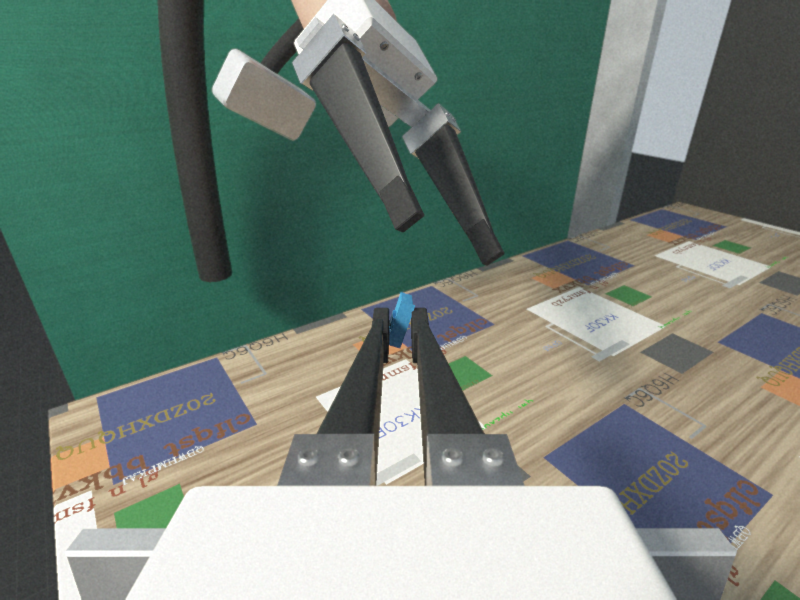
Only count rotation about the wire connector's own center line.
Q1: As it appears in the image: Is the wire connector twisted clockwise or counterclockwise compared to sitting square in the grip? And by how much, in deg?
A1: clockwise, 18°
